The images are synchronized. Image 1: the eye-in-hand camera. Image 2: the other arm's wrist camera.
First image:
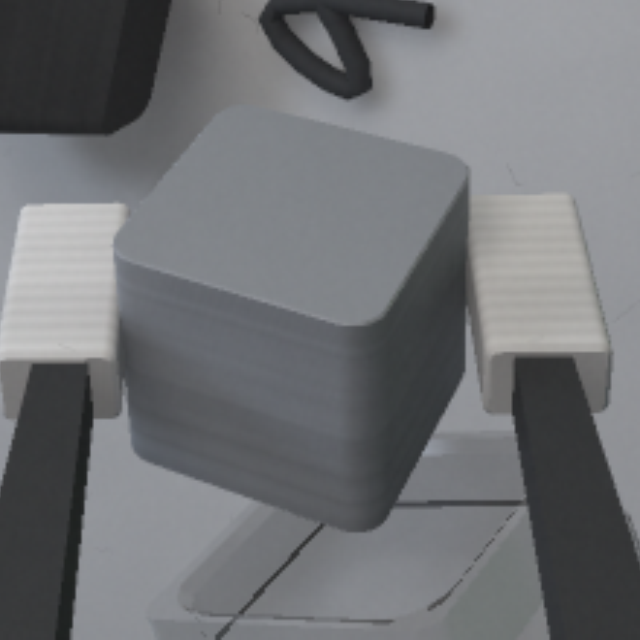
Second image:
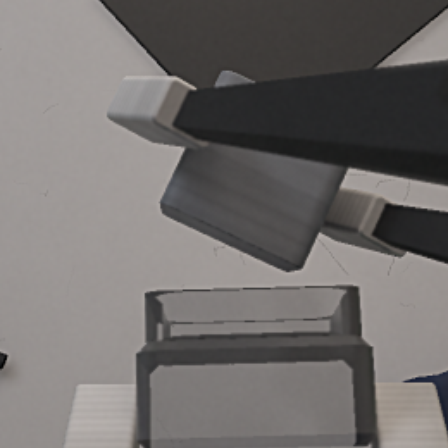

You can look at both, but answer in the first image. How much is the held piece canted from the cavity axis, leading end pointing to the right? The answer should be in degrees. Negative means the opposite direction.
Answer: -14

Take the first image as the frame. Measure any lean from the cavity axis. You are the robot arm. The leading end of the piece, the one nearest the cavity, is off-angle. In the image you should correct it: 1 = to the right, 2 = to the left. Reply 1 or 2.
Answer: 1

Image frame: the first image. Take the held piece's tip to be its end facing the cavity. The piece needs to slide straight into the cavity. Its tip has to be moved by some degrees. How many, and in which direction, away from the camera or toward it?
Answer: 24 degrees, toward the camera.

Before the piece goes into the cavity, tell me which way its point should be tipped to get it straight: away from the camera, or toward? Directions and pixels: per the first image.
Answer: Toward

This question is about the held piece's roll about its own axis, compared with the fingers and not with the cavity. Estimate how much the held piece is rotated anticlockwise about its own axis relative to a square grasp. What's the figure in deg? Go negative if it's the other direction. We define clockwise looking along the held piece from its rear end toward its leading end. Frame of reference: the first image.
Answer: -25

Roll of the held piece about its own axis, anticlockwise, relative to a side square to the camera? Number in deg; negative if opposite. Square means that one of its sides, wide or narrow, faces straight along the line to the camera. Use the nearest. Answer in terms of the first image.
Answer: -25

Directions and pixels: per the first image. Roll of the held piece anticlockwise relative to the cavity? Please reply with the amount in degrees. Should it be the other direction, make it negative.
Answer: 5

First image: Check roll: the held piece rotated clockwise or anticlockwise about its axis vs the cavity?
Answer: Anticlockwise

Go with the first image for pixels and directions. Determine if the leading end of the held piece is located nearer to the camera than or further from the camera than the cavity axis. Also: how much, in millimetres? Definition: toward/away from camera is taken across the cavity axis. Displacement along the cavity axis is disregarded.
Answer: Further, 3 mm

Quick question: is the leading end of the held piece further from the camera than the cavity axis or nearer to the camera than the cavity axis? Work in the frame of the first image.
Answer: Further
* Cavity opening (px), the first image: (366, 521)
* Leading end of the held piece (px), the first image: (300, 405)
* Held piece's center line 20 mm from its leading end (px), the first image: (295, 240)
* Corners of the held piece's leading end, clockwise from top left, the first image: (238, 289), (473, 359), (374, 544), (119, 454)
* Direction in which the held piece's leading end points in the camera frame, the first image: [0.06, 0.87, 0.49]
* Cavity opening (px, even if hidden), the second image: (250, 306)
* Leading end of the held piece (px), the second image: (227, 240)
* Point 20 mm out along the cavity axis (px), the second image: (246, 191)
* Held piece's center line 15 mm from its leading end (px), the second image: (264, 161)
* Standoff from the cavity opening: 12 mm
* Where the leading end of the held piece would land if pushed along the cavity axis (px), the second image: (229, 308)
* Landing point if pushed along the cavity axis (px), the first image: (342, 516)

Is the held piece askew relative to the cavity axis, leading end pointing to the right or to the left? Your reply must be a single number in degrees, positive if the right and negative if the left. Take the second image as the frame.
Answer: -27

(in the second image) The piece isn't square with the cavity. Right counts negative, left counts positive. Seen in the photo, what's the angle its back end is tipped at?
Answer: -27°
